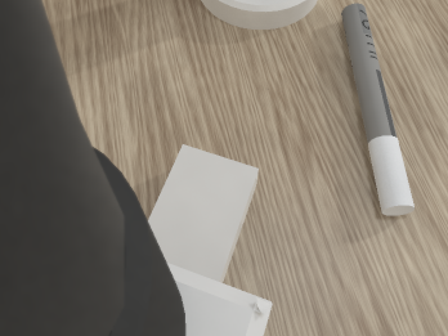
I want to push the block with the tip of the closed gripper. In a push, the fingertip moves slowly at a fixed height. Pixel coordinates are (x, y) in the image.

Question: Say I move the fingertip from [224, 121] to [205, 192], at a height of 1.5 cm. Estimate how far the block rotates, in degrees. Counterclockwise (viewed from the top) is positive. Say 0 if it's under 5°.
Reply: 0
